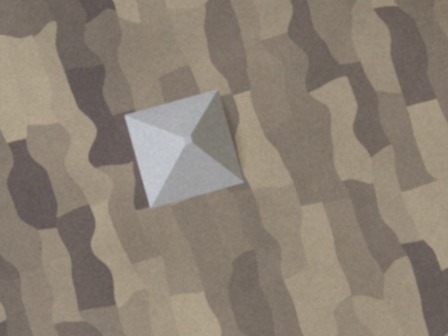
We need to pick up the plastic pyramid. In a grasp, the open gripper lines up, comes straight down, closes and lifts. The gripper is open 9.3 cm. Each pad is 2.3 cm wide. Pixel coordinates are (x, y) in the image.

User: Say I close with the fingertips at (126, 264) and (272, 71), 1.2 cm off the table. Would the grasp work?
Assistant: No
